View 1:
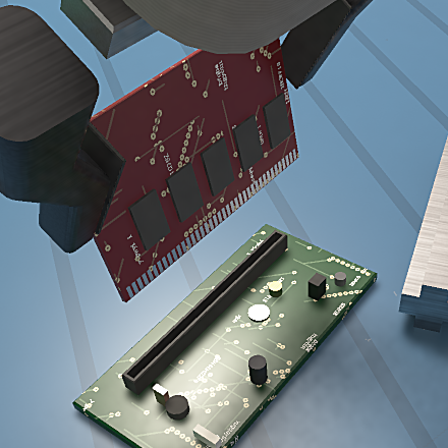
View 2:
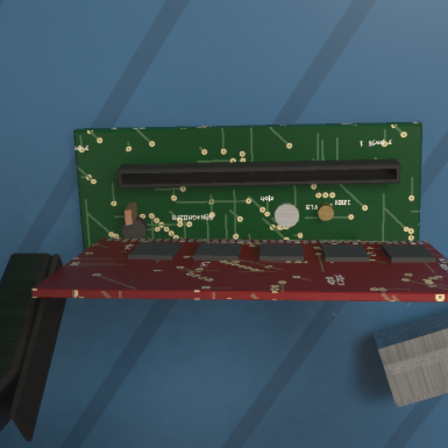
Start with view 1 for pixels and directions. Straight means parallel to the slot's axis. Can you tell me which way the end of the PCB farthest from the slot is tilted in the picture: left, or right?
Left

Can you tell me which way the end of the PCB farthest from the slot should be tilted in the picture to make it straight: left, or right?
Right

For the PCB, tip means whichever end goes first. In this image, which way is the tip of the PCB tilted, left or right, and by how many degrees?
Right, 7 degrees

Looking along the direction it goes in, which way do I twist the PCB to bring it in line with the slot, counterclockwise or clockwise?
Twist it 2° counterclockwise.

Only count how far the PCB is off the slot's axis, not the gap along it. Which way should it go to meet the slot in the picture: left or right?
Left

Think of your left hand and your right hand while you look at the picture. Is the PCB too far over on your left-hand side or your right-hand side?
It's too far over on the right-hand side.

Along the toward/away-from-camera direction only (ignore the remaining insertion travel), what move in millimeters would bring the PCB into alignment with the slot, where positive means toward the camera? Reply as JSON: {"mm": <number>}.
{"mm": -4}

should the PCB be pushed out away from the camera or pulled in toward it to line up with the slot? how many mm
pushed out away from the camera, 4 mm

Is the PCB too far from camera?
No

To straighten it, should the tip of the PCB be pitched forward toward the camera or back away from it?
The tip should be pitched back away from the camera.
